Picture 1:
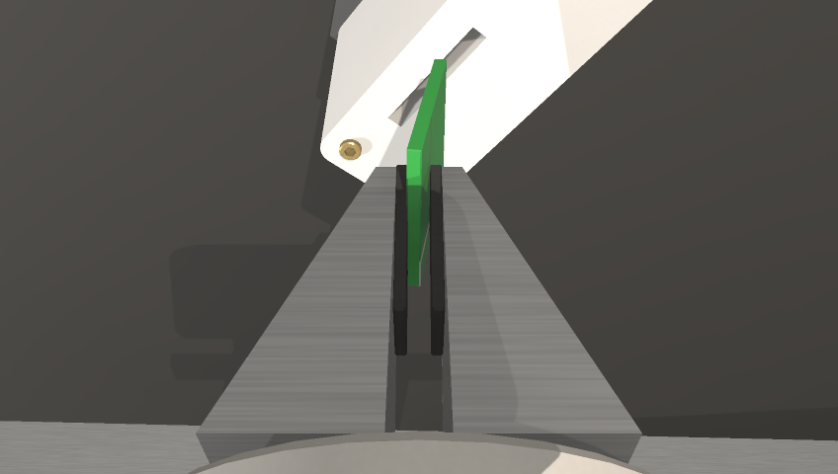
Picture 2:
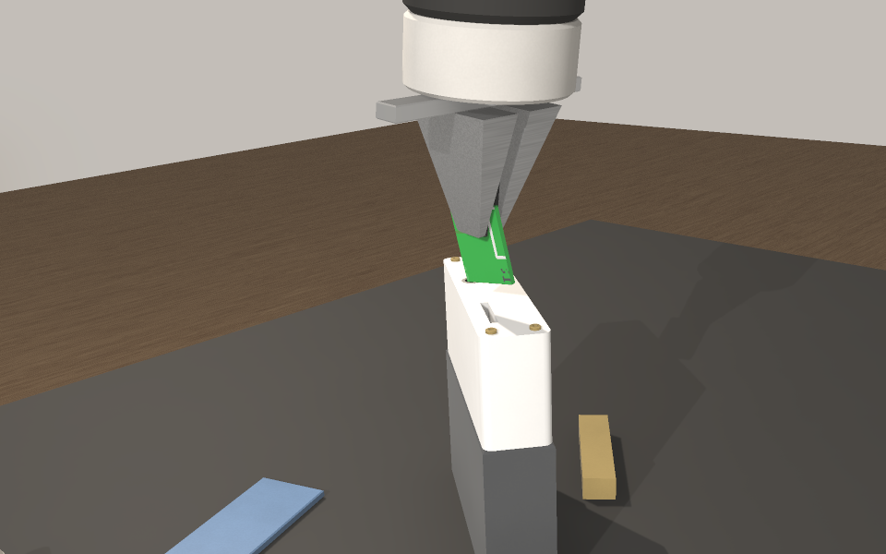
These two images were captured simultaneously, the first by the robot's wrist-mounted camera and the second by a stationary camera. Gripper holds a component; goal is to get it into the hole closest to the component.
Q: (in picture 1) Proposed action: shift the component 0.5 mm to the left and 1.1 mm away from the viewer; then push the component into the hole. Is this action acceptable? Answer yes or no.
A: No. That move goes the wrong way. Tilt the component's tail end 7 deg to the right and 8 deg away from the viewer, pivoting on its leading end. Roll it 39 deg clockwise, as seen from its tail end. Shift the component 0.5 mm to the left and 1.1 mm toward the viewer. Then slide it straight in.
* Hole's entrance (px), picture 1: (435, 79)
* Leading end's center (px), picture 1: (439, 122)
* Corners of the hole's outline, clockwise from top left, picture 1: (472, 27), (486, 37), (401, 126), (387, 118)
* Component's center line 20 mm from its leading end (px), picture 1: (424, 180)
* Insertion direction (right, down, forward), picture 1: [0.00, -0.68, 0.73]
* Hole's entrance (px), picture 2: (489, 312)
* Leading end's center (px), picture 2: (490, 282)
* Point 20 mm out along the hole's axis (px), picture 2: (487, 264)
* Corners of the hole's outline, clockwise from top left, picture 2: (480, 302), (487, 302), (498, 322), (490, 323)
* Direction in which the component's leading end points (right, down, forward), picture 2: [0.23, 0.93, 0.29]
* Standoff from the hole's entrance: 12.6 mm
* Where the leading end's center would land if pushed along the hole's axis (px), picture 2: (491, 312)
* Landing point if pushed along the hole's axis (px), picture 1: (438, 84)
